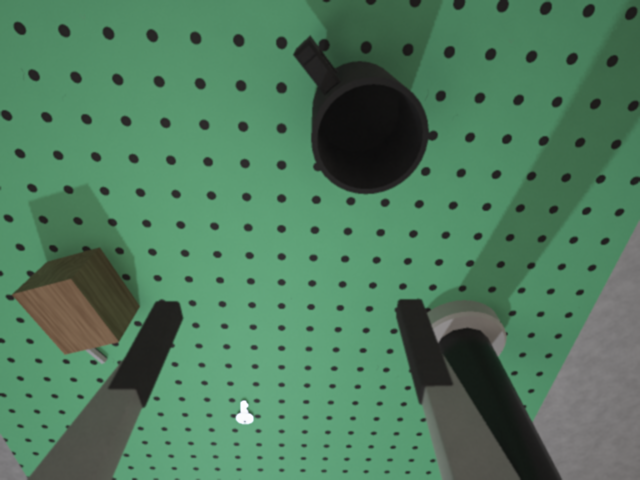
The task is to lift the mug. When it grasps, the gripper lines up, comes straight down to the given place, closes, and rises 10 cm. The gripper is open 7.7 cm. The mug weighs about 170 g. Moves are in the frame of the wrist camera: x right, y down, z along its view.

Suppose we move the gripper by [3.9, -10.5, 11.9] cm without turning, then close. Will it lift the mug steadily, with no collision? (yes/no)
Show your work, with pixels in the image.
Open fingertips: [304, 120] and [419, 119]
Their height above the table: 3.8 cm
Way in: clear.
The fingers overlap it by 4.1 cm from their tips.
Width at the pads: 6.6 cm
Once gripped, the pads press on it head-on.
Weight: about 170 g
Center of mass: [356, 114], 0.4 cm horizontally from the middle of where it's gripped
The pads can hold that.
Answer: yes

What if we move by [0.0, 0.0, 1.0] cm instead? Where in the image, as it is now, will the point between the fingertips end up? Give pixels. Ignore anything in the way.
[291, 304]

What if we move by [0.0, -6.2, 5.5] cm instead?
[298, 165]
